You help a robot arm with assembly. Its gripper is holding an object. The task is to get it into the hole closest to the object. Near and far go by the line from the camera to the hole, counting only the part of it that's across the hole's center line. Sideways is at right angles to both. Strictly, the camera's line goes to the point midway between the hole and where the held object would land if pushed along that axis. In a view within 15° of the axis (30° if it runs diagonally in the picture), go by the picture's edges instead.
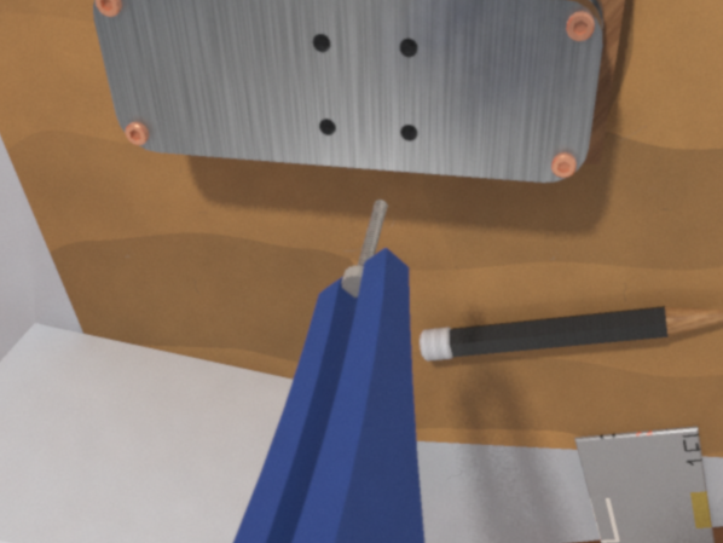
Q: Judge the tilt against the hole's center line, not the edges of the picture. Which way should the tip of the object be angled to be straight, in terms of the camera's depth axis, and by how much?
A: Away from the camera, 15°

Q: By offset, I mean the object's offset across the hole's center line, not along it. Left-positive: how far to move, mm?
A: 0.7 mm

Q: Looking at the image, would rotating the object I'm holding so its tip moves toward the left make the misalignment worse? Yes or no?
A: Yes

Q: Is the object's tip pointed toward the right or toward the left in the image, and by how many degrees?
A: Toward the left, 6°

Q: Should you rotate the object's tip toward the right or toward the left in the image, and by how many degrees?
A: Toward the right, 6°
